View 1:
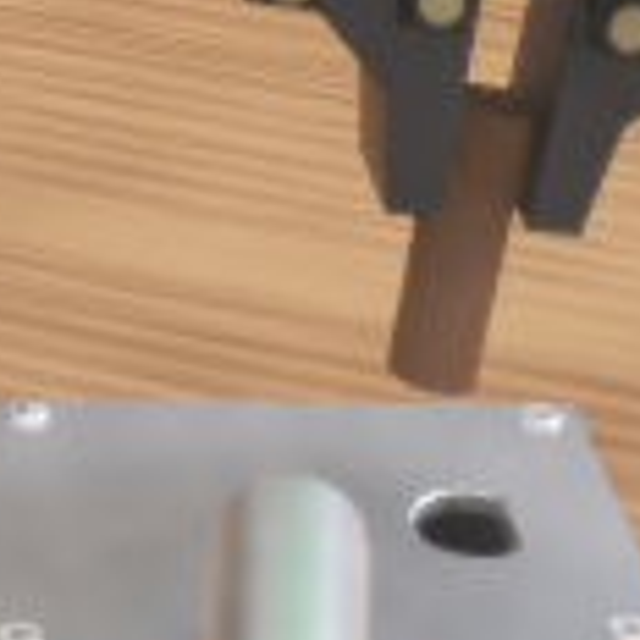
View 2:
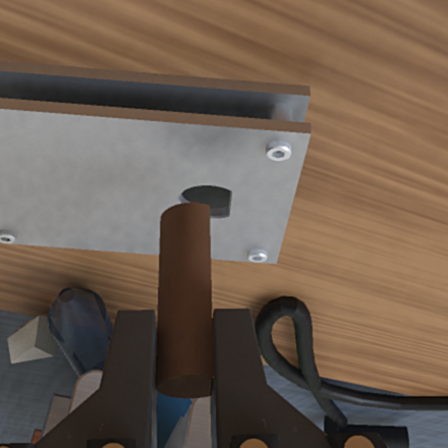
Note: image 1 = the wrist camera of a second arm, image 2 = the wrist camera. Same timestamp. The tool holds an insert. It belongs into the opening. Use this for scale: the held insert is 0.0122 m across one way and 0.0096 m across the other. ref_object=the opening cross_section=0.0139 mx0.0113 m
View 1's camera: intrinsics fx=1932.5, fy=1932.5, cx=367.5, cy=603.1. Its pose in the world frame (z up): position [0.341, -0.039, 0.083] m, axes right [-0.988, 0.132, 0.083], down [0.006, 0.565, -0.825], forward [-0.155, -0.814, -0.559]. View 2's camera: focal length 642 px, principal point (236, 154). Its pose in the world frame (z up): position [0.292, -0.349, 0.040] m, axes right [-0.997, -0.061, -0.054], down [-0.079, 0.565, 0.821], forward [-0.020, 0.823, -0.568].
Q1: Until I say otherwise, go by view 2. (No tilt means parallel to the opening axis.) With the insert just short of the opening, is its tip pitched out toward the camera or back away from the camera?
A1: Back away from the camera
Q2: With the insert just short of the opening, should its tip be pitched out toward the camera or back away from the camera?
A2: Out toward the camera
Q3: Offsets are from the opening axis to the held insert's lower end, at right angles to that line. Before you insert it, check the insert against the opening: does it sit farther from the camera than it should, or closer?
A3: Closer
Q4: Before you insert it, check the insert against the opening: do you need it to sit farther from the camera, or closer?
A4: Farther
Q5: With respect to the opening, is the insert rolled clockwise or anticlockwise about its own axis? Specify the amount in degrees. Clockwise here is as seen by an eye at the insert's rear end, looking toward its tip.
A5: 0°
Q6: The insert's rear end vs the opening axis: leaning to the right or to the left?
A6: Right
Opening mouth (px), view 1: (472, 522)
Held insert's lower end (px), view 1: (437, 374)
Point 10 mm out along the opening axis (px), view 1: (482, 447)
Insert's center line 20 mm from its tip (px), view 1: (470, 212)
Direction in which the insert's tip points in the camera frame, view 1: [-0.17, 0.84, 0.51]
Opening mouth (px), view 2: (210, 202)
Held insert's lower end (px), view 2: (191, 218)
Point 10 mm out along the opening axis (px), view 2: (206, 242)
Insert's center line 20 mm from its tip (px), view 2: (191, 314)
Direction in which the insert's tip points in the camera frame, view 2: [-0.04, -0.80, 0.60]
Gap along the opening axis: 11.9 mm
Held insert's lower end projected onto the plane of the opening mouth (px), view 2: (196, 167)
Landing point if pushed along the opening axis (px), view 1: (426, 461)
